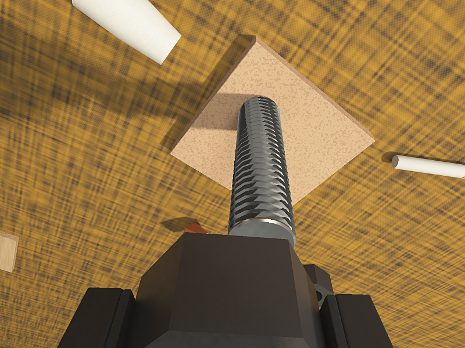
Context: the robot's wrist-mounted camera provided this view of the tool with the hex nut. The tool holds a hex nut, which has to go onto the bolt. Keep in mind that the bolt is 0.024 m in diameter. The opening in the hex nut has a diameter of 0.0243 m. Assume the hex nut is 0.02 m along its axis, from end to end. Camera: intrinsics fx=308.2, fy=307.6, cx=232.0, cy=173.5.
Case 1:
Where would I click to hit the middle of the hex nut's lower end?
(229, 281)
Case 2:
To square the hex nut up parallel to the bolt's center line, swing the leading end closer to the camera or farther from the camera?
farther
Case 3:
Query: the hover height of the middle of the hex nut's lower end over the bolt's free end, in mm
22.8
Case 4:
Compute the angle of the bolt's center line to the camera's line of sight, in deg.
51
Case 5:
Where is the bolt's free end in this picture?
(261, 243)
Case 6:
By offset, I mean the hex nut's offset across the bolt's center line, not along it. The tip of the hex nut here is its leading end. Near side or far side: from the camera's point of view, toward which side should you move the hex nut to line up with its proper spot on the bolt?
Far side
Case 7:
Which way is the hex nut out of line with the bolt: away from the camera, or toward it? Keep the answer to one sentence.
It is out of line toward the camera.
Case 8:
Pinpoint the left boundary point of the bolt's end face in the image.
(229, 242)
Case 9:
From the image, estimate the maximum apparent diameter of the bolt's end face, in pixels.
65
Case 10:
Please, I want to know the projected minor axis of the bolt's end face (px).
42
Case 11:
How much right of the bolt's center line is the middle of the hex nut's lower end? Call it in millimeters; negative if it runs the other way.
-9.0
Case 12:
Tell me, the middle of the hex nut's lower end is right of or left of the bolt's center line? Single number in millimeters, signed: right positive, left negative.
-9.0
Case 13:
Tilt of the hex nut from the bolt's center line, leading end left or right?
left
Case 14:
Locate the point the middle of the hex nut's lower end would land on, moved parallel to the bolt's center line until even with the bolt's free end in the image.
(234, 216)
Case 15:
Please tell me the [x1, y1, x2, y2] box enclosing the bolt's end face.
[229, 221, 293, 263]
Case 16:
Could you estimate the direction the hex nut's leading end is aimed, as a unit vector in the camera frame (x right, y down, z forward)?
[0.02, -0.66, 0.75]
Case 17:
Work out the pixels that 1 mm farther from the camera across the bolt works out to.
1.9
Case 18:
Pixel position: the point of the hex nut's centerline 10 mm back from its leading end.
(228, 321)
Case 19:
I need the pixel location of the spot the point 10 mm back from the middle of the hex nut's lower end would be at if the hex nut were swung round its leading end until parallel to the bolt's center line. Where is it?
(226, 320)
